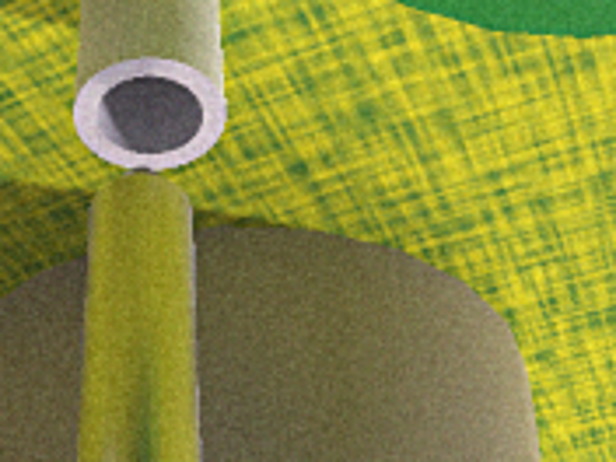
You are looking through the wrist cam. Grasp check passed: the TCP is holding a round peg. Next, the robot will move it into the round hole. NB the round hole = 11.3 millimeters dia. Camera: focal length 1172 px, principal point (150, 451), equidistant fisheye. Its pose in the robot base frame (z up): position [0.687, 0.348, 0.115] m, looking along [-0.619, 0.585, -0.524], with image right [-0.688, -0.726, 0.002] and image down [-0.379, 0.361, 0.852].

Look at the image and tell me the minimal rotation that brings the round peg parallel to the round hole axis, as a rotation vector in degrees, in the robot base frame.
[-4, -5, 0]
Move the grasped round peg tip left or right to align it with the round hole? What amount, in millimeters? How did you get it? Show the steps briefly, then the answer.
Tip at (141, 175), round hole at (149, 116)
Gap along the axis ≈ 10.3 mm
Pushed straight in, it lands at (141, 106)
Its miss has a component of 8.3 px left
Scale that way ≈ 9.57 px/mm
Offset = 8.3 / 9.57 = 0.9 mm
Answer: Right, 0.9 mm
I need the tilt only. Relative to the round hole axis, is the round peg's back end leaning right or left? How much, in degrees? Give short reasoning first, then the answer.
Tip at (141, 175)
30 mm back along its center line: (139, 409)
If it were straight, that would be at (140, 432)
The difference has a component of 0.8 px left
At about 12.21 px/mm, that's 0.8 / 12.21 = 0.1 mm
Its back end leans asin(0.1 / 30) = 0° that way
Answer: 0°
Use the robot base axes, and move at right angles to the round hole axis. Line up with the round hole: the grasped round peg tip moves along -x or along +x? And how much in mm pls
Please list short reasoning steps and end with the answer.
Move right ≈ 0.9 mm, along [-0.69, -0.72, 0.00]
Move farther from the camera ≈ 1.4 mm, along [-0.72, 0.69, 0.00]
x: 0.9 × -0.69 + 1.4 × -0.72 = -1.6 mm
Answer: -x, 1.6 mm
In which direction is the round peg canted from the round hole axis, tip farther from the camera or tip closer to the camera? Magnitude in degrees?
Farther, 6°
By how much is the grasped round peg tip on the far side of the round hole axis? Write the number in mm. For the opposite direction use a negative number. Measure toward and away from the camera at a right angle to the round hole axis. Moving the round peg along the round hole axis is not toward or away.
-1.4
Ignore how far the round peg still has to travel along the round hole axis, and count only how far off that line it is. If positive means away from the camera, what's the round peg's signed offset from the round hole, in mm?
-1.4 mm
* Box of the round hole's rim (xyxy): [96, 76, 203, 154]
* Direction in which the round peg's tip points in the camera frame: [0.00, -0.79, 0.61]
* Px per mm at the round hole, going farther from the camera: 7.0
